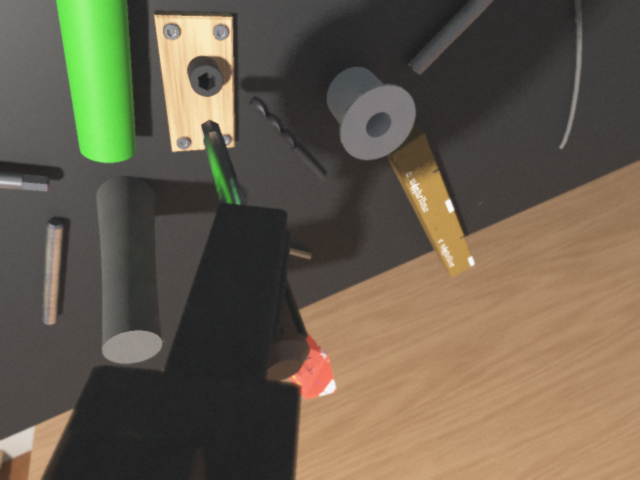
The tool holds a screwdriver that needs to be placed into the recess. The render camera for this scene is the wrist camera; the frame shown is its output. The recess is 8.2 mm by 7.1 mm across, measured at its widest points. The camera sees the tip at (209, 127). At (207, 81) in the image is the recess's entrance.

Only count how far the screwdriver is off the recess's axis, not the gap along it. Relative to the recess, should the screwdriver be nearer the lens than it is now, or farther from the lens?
Nearer
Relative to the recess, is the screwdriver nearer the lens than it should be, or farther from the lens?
Farther
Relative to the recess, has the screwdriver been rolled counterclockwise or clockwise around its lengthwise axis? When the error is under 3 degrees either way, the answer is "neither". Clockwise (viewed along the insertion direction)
neither
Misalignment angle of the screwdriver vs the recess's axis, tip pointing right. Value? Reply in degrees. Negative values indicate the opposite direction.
0
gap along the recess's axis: 24.8 mm
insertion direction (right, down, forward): [-0.33, -0.67, 0.66]
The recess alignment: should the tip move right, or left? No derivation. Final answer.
right
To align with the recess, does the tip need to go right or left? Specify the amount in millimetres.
right, 4.9 mm
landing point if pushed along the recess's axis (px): (200, 99)
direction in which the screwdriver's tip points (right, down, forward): [-0.32, -0.67, 0.66]
